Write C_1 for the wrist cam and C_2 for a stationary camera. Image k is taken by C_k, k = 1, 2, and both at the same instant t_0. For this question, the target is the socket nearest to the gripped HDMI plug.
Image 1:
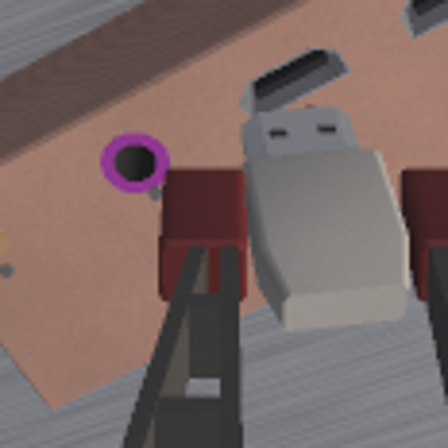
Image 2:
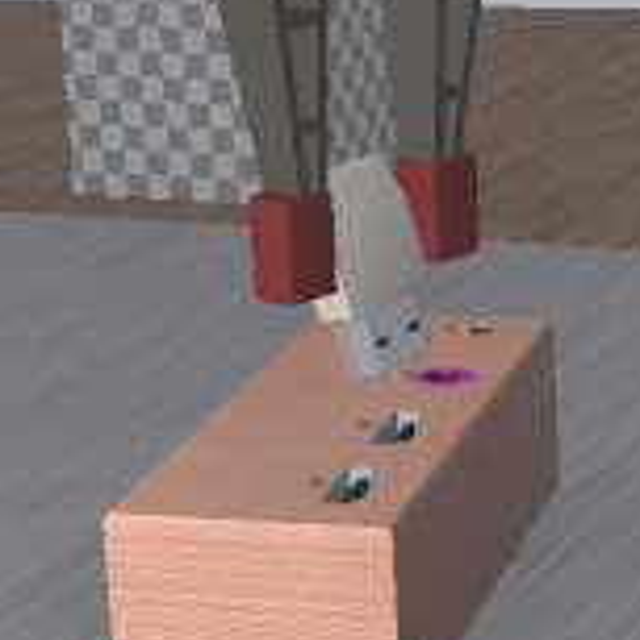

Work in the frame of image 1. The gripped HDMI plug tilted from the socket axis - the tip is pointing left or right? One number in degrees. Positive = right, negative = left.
-6.4
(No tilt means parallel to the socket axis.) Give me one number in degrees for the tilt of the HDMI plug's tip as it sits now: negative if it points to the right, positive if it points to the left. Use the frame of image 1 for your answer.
+6.4°
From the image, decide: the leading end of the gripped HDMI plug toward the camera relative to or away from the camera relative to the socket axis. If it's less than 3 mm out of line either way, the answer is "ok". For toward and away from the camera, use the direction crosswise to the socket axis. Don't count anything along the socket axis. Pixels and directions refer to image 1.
ok
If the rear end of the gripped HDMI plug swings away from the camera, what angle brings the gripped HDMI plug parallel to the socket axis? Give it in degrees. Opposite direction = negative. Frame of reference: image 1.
-12.9
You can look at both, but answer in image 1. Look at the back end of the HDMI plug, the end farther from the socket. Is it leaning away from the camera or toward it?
Away
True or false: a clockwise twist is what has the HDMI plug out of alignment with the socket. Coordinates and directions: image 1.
True
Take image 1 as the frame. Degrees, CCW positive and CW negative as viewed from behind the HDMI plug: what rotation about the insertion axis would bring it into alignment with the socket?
30.6°
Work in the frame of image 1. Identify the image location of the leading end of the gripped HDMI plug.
[295, 120]
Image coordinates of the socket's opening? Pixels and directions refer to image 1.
[291, 81]
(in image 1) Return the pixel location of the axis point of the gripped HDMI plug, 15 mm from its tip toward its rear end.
[319, 210]
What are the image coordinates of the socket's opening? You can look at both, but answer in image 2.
[401, 427]
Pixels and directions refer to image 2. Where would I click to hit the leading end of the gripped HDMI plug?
[396, 363]
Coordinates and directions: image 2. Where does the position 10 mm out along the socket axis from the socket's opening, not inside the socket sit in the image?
[397, 360]
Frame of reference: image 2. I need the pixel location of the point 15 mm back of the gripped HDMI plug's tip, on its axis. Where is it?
[364, 263]
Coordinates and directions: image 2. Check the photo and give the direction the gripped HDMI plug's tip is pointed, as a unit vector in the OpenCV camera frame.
[0.30, 0.94, 0.14]
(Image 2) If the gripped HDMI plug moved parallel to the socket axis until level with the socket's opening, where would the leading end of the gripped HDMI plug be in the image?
[399, 427]
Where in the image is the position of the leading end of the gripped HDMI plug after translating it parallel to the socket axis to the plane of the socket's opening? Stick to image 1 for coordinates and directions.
[291, 83]
